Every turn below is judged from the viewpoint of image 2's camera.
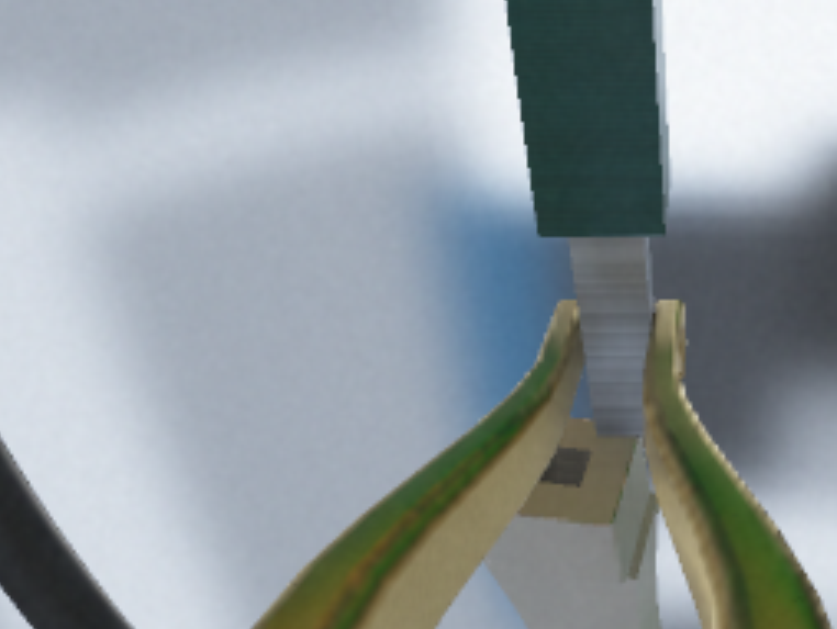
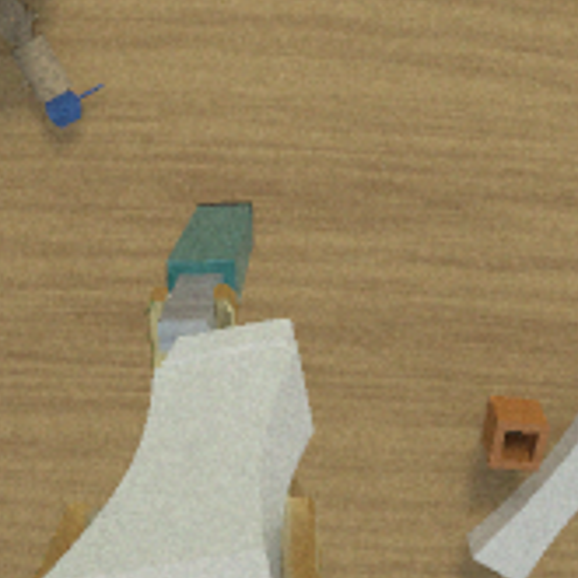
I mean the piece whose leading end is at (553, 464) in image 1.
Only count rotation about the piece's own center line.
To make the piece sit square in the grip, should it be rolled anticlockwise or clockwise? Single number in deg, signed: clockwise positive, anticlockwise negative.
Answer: 9
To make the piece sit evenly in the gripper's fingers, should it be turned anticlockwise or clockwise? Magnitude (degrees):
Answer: clockwise, 9 degrees
